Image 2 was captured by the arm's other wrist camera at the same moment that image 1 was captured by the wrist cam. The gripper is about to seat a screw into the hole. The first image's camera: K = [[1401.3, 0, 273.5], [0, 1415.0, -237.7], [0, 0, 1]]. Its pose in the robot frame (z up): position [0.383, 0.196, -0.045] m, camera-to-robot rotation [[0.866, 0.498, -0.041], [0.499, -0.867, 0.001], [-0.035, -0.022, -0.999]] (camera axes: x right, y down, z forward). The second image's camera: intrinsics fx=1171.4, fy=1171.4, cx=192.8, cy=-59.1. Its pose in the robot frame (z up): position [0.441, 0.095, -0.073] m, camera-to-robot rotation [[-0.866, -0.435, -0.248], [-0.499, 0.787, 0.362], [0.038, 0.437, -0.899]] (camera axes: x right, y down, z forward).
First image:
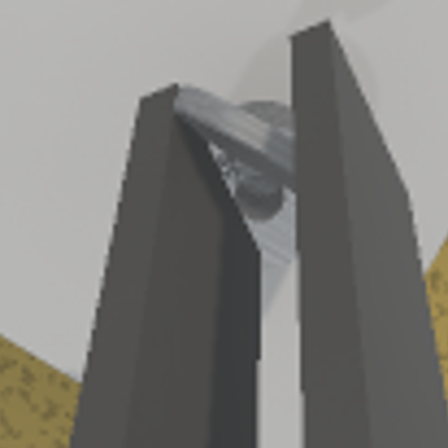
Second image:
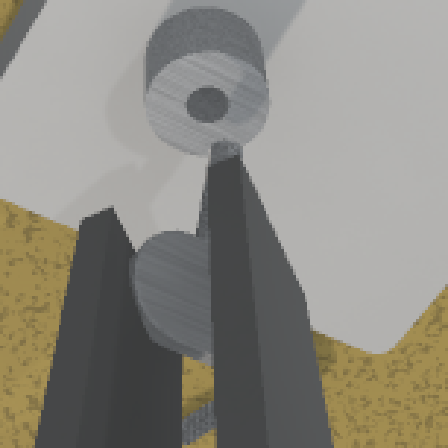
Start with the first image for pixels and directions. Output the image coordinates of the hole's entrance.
[259, 196]

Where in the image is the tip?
[237, 162]

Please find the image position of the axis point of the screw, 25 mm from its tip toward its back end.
[273, 145]

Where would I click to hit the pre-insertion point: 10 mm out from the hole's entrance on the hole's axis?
[254, 226]

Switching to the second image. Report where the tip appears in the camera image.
[226, 149]

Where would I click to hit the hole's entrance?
[208, 105]

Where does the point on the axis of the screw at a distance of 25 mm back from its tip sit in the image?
[196, 351]

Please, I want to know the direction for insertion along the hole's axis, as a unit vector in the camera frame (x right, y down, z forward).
[-0.04, -0.44, 0.90]

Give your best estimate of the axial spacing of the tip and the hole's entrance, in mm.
3 mm

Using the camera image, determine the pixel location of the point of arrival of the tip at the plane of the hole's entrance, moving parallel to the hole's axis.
[225, 134]

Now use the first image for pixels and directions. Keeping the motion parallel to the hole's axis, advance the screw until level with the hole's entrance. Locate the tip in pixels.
[239, 154]

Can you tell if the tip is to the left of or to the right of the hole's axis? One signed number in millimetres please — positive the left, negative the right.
3

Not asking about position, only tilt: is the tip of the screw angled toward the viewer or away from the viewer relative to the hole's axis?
away

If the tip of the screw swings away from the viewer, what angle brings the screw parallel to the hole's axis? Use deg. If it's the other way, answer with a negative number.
-19.2

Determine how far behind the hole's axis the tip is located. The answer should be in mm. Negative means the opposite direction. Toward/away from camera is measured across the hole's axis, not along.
-4

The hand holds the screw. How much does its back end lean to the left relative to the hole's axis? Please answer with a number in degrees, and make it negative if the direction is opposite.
-6.6

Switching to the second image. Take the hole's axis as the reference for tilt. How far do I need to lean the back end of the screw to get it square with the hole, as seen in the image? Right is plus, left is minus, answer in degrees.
11.7°

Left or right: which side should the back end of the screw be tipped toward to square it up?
Right
